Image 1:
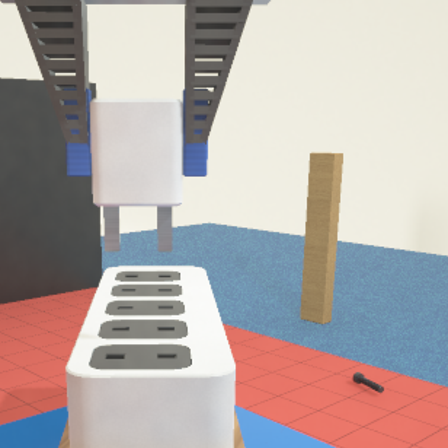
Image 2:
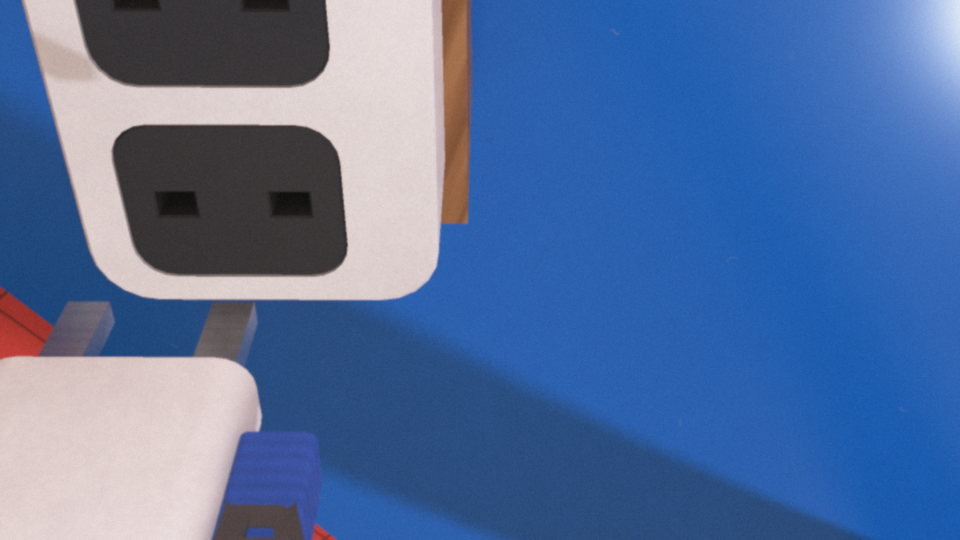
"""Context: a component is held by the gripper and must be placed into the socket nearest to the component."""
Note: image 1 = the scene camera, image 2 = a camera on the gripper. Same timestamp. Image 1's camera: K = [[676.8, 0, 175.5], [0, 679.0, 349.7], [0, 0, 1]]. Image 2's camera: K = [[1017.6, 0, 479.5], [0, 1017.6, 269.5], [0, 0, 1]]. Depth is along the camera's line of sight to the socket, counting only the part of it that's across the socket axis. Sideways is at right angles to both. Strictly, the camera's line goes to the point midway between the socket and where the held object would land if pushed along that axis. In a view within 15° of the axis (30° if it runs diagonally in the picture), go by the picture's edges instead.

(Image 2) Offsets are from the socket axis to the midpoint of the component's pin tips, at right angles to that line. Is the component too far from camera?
No
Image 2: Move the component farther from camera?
Yes
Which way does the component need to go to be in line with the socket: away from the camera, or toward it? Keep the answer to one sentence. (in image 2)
It needs to go away from the camera.
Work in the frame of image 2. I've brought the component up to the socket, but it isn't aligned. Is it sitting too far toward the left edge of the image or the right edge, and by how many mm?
The left edge, 4 mm
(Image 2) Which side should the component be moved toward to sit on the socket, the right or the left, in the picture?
right
